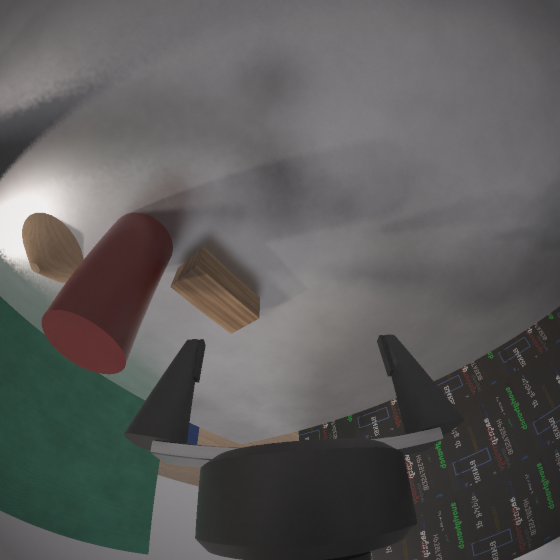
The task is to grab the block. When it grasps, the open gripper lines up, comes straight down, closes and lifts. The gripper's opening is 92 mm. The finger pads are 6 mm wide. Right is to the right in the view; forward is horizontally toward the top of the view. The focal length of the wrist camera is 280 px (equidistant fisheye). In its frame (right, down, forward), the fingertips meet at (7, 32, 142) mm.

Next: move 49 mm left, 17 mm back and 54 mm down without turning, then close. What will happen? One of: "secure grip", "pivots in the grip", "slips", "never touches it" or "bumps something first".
secure grip

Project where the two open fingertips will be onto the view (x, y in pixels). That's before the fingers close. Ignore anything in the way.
(158, 296) and (283, 295)
